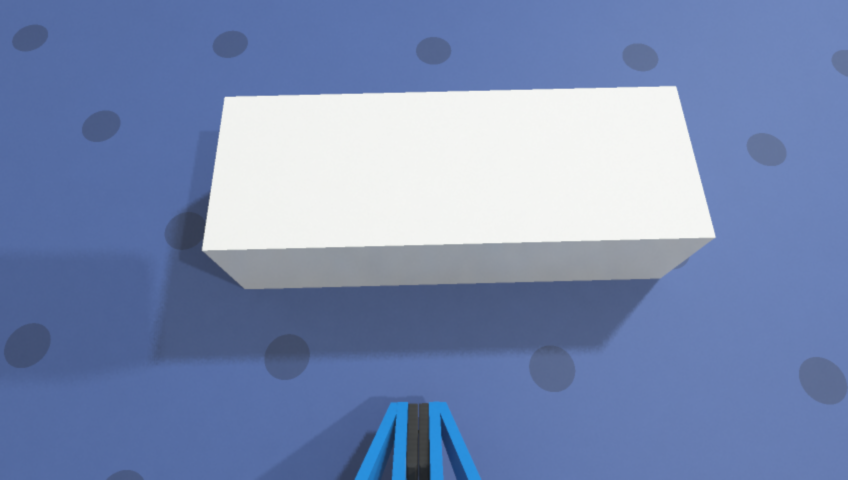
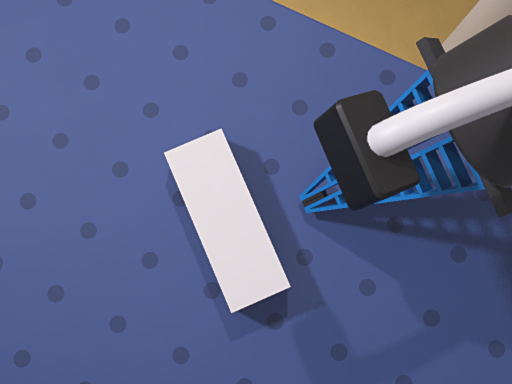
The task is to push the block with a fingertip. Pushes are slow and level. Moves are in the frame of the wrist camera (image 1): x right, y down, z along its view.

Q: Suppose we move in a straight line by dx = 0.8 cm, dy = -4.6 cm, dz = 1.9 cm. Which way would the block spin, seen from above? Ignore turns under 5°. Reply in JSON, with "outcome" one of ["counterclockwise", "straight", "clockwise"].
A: {"outcome": "straight"}
